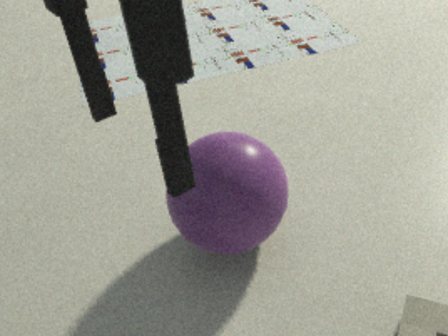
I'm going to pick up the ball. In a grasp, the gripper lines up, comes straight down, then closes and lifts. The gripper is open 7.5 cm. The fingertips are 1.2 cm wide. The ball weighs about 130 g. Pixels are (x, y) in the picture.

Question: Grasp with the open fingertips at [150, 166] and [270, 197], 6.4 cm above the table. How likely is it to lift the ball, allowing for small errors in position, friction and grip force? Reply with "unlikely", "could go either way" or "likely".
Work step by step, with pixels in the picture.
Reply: Way in: clear.
The fingers overlap it by 0.6 cm from their tips.
They meet a corner or a slope.
That's too steep for friction to hold.
Answer: unlikely
